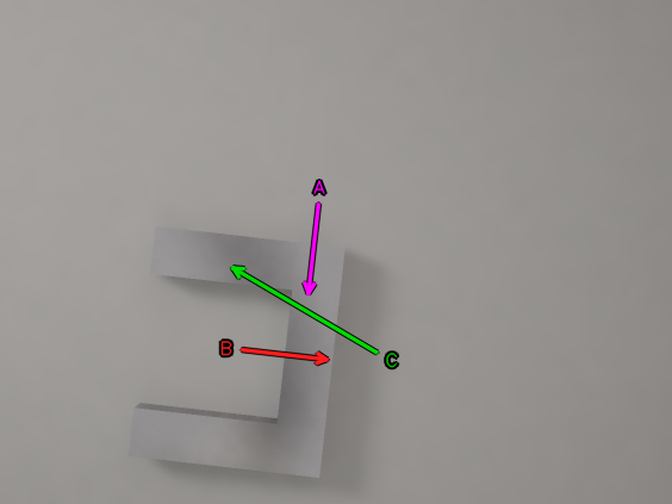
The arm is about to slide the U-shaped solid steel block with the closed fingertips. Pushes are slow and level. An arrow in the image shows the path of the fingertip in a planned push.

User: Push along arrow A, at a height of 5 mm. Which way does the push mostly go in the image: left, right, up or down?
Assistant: down

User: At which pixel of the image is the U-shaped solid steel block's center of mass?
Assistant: (256, 352)

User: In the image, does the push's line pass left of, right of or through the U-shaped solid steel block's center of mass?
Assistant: Right of it

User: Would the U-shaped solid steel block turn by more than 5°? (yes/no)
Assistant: yes
